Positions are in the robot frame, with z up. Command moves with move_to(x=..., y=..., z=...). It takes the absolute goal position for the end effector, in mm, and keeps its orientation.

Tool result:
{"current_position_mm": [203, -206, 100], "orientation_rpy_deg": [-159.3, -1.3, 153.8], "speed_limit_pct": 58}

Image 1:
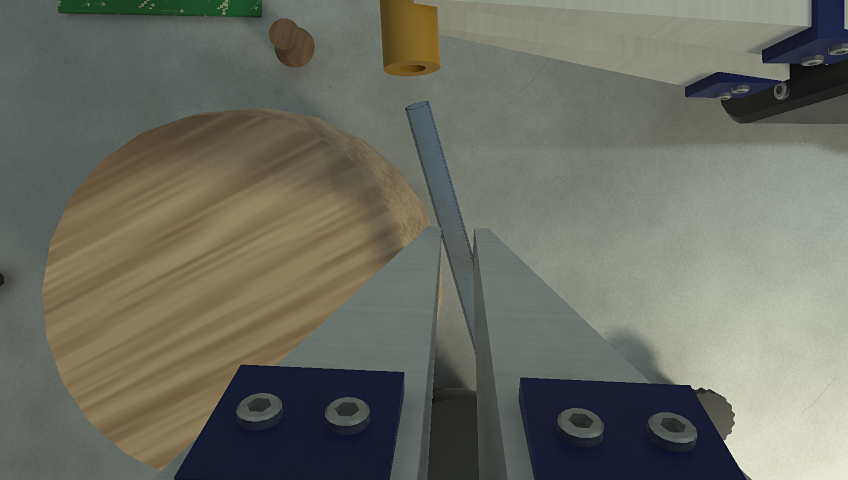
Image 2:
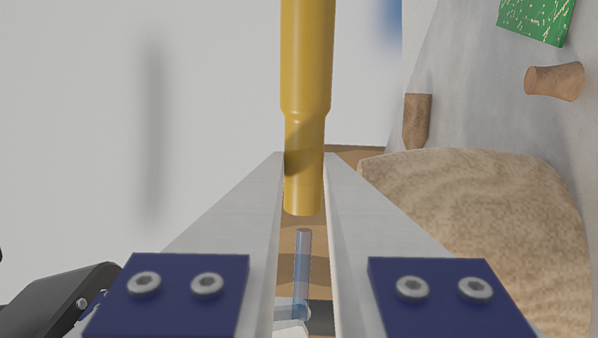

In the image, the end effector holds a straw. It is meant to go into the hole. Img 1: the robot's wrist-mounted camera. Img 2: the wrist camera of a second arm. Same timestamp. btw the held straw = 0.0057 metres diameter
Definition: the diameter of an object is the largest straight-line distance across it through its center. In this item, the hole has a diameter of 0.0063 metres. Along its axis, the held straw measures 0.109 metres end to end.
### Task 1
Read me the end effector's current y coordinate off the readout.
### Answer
-206 mm

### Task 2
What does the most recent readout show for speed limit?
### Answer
58%
